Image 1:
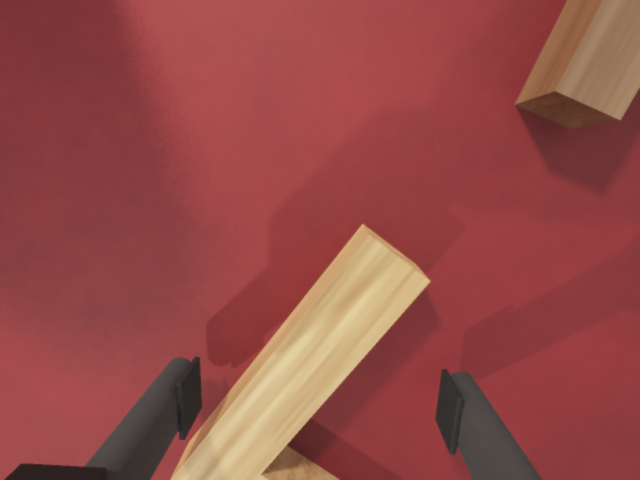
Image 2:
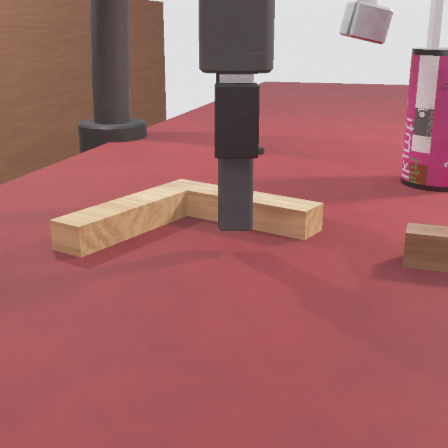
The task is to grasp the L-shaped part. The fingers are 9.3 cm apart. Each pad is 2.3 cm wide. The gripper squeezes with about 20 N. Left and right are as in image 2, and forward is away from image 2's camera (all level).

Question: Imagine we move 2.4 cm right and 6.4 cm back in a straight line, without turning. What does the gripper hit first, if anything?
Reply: The L-shaped part
